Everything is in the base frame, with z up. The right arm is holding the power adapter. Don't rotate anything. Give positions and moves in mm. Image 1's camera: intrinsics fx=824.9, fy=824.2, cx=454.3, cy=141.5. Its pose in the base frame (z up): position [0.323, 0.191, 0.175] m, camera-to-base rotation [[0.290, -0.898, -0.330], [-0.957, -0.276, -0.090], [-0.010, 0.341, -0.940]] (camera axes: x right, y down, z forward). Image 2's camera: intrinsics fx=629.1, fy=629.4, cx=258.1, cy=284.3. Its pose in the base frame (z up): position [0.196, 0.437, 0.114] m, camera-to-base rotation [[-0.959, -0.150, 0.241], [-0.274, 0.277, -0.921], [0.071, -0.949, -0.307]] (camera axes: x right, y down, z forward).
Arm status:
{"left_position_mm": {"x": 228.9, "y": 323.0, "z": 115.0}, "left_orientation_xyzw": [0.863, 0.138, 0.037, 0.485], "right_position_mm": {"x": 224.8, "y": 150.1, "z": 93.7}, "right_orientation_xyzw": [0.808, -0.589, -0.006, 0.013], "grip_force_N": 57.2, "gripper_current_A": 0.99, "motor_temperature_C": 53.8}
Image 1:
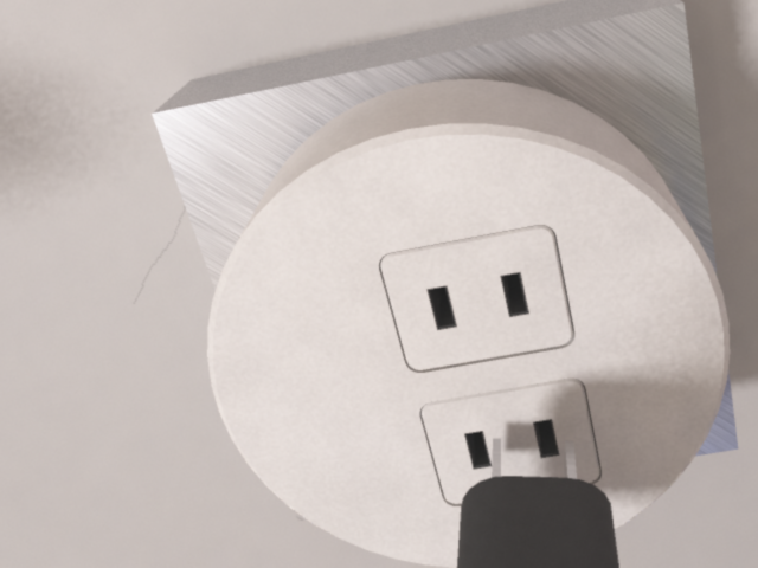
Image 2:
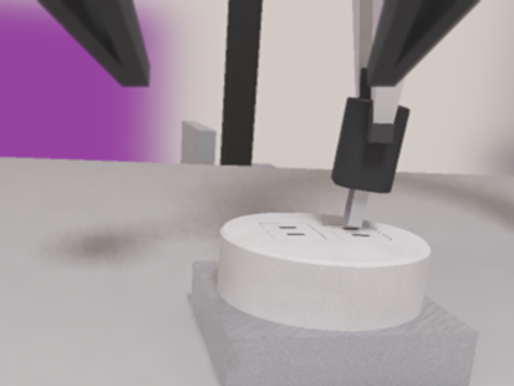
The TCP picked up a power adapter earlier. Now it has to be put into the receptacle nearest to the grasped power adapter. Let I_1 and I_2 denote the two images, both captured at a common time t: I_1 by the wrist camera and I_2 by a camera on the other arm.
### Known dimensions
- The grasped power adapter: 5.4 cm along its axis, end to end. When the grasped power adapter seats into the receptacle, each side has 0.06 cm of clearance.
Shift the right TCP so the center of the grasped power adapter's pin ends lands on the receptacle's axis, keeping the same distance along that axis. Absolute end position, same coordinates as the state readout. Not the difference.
{"x": 222.3, "y": 152.9, "z": 93.7}
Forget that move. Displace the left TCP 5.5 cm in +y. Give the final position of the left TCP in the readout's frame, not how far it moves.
{"x": 228.9, "y": 378.0, "z": 115.0}
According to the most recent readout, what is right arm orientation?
[0.808, -0.589, -0.006, 0.013]
